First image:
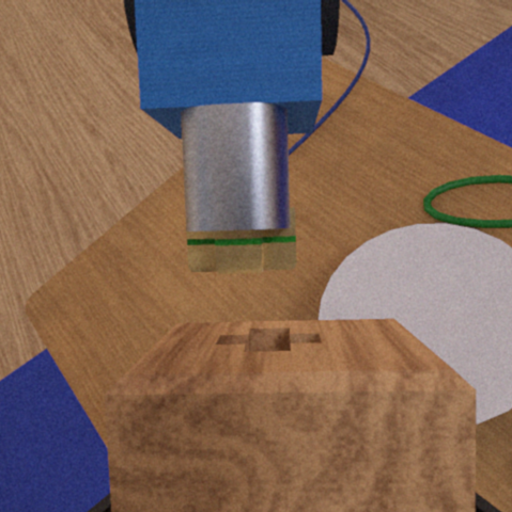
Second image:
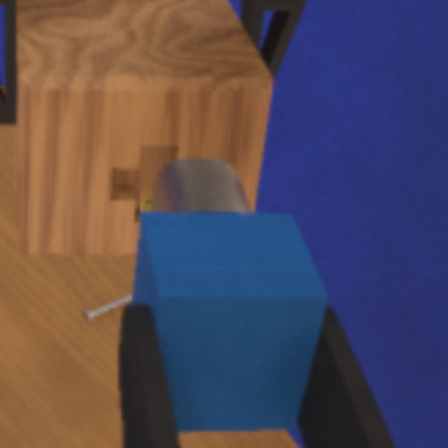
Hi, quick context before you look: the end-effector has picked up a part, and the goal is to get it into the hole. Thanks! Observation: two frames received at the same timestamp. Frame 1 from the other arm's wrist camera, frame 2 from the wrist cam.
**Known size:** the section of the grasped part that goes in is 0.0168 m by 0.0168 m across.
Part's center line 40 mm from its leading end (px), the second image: [226, 347]
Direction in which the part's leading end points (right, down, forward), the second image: [0.00, -0.61, 0.79]
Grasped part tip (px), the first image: [243, 269]
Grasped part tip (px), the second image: [185, 205]
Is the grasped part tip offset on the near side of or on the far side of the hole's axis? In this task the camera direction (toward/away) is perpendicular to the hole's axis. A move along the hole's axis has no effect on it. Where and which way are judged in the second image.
Near side
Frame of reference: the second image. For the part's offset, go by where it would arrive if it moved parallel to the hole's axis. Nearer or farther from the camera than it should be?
nearer
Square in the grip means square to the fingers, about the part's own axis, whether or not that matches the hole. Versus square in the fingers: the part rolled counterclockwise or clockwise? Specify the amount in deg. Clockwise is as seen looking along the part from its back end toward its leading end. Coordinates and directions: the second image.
0°
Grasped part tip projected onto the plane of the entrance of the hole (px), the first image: [246, 343]
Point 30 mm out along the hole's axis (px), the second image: [179, 276]
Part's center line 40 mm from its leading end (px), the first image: [235, 11]
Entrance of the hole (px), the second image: [156, 185]
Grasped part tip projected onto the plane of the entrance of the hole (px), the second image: [175, 171]
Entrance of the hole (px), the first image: [268, 338]
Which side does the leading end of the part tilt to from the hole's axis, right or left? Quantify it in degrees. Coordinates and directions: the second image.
0°
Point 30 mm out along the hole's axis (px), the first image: [263, 159]
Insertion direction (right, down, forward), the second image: [0.00, -0.61, 0.79]
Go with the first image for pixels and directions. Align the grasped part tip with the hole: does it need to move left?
No
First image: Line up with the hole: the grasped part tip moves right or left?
Right
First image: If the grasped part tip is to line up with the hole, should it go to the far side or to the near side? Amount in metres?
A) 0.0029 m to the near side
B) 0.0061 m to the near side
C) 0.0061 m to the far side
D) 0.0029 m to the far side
D
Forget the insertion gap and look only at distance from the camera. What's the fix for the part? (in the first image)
Move it away from the camera.
